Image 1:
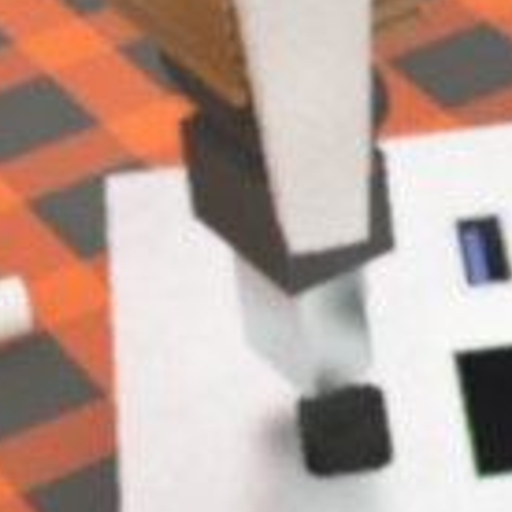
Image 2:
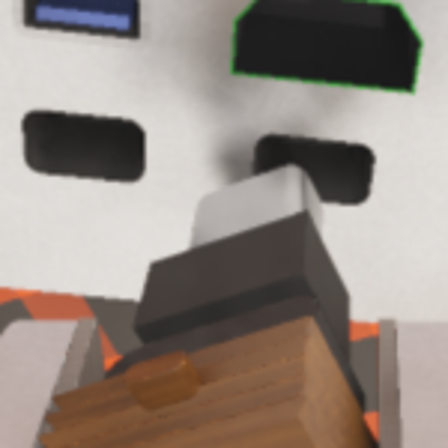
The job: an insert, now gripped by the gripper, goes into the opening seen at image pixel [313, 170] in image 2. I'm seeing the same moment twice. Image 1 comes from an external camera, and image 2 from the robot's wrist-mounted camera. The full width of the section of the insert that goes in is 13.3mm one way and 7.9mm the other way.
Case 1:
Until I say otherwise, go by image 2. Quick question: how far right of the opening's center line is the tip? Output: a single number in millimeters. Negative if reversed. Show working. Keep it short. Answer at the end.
Tip at (260, 206), opening at (313, 170)
Gap along the axis ≈ 5.0 mm
Pushed straight in, it lands at (263, 183)
Its miss has a component of 48.1 px left
Scale that way ≈ 8.72 px/mm
Offset = 48.1 / 8.72 = 5.5 mm
Final answer: -5.5

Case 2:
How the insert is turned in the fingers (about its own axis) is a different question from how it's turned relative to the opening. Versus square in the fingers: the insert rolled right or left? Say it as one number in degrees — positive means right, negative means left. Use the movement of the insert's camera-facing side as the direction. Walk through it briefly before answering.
Across its tip, its midline runs from (209, 224) to (312, 189)
Square in the fingers, that would run from (204, 206) to (317, 206)
So it's rolled about 21° left
Final answer: -21

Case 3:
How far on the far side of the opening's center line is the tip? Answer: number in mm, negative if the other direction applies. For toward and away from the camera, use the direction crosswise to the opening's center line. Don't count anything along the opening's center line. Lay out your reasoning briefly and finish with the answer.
Image 2: tip at (260, 206), opening at (313, 170)
Image 1: tip at (309, 354), opening at (345, 429)
Let g be the gap along the axis, d the offset away from image 2's camera, and s the offset to the right in image 2
s ≈ -5.5 mm
In image 2 it looks 4.4 mm out along the axis: 0.5 g + 0.86 d + 0.04 s = 4.4
In image 1 it looks 7.3 mm out along the axis: 0.79 g - 0.01 d - 0.61 s = 7.3
Solving: g = 5.0 mm, d = 2.5 mm
Final answer: +2.5

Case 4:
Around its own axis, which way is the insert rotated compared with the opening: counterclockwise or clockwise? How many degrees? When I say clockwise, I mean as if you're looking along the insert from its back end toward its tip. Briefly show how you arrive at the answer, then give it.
Across its tip, its midline runs from (209, 224) to (312, 189)
Matched to the opening, that would run from (204, 201) to (316, 212)
So it's rolled about 28° counterclockwise
Final answer: counterclockwise, 28°

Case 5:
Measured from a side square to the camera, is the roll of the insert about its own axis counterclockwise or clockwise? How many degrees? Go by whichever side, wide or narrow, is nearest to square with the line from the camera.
counterclockwise, 30°
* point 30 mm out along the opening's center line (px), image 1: (311, 161)
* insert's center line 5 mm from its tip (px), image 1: (303, 311)
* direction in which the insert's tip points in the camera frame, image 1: [0.09, 0.85, 0.52]
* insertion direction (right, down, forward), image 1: [0.09, 0.85, 0.52]
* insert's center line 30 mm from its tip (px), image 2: (237, 383)
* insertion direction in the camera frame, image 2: [0.00, -0.58, 0.82]
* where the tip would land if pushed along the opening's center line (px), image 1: (314, 397)

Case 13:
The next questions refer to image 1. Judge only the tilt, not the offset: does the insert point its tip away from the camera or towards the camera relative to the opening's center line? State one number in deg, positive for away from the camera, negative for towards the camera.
0
